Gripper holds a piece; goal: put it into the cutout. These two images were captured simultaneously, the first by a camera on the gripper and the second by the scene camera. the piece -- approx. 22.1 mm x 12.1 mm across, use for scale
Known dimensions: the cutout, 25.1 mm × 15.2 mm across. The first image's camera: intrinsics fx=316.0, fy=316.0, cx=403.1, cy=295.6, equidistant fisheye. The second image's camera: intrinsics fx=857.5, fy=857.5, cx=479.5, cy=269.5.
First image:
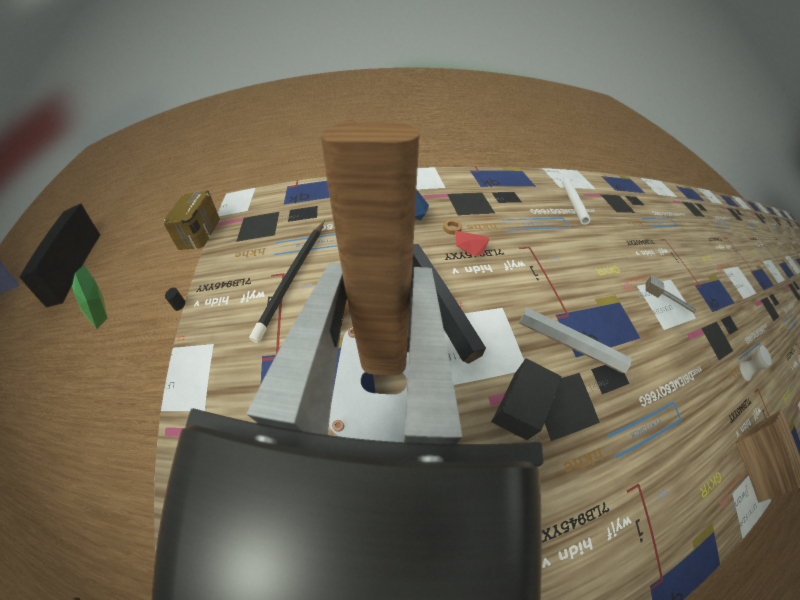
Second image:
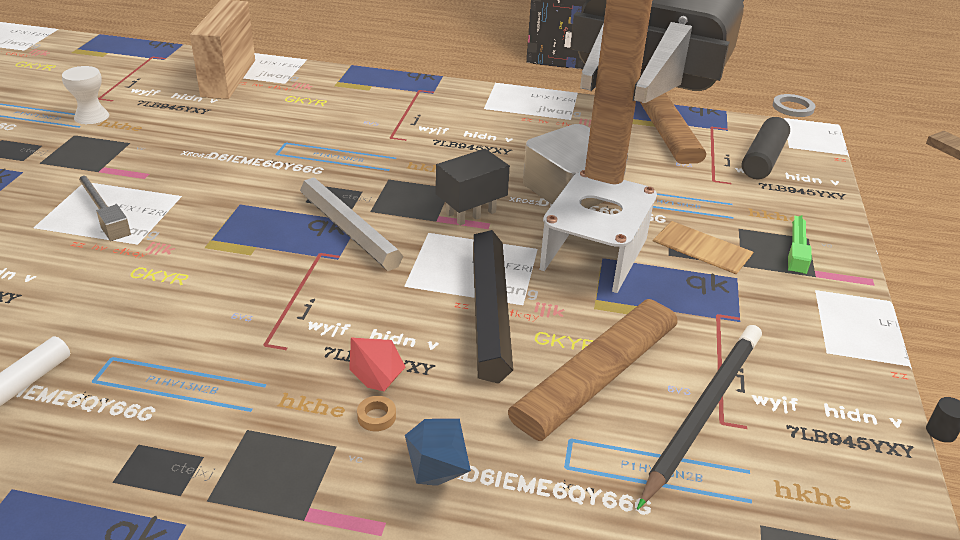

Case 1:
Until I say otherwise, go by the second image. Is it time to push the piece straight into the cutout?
Yes. It's lined up and straight, so guide it straight in.
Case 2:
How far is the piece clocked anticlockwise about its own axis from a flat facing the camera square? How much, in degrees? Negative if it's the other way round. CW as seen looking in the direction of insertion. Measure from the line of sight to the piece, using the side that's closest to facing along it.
-14
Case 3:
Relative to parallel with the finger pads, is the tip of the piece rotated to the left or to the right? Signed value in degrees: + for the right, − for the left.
0
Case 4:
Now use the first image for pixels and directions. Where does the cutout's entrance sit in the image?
(383, 380)
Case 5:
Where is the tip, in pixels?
(383, 363)
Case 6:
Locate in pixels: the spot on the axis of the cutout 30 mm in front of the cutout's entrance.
(381, 354)
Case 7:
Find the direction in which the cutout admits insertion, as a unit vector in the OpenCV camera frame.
[-0.02, 0.63, 0.78]
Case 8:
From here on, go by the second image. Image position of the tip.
(603, 176)
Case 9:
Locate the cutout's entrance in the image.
(600, 204)
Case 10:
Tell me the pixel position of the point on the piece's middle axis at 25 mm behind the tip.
(609, 136)
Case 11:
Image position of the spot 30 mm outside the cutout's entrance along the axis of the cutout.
(607, 158)
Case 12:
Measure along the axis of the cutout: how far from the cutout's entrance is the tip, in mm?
19 mm
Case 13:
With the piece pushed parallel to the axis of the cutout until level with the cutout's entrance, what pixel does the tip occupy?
(599, 205)
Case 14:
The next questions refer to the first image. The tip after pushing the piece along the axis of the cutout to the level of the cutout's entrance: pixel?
(384, 379)
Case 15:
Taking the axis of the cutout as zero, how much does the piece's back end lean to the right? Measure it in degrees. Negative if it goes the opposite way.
0
